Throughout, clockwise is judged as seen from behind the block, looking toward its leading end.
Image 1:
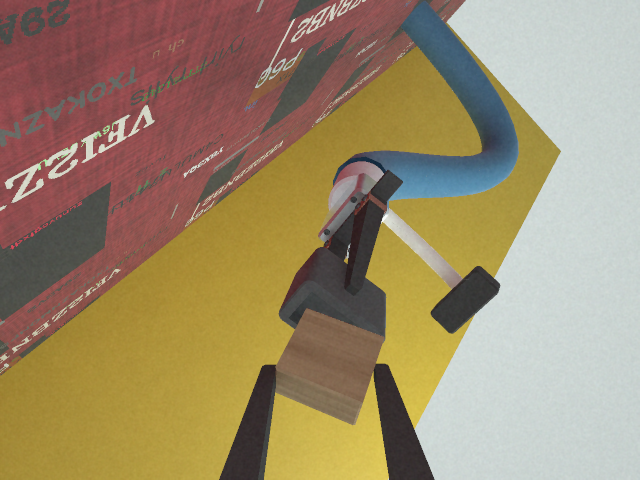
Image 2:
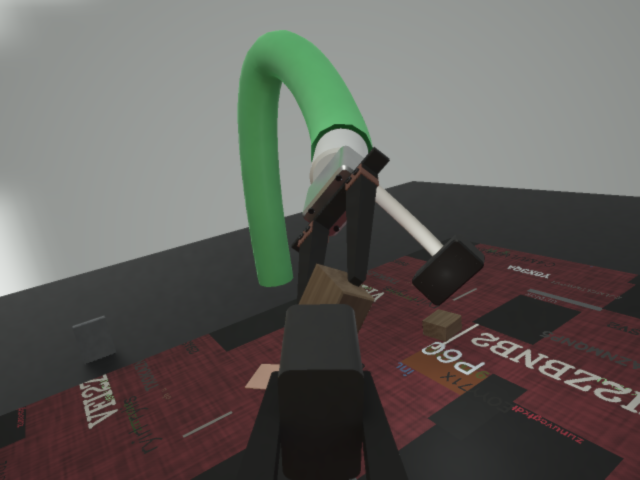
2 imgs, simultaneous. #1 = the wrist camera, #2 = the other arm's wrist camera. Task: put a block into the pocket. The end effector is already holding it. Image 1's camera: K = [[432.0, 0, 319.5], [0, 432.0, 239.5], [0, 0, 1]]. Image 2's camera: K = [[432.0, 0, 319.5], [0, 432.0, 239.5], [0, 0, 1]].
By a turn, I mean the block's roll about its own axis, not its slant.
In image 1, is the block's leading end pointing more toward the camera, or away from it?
away
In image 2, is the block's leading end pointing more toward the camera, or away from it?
toward
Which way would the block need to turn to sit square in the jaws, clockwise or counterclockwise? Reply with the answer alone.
counterclockwise
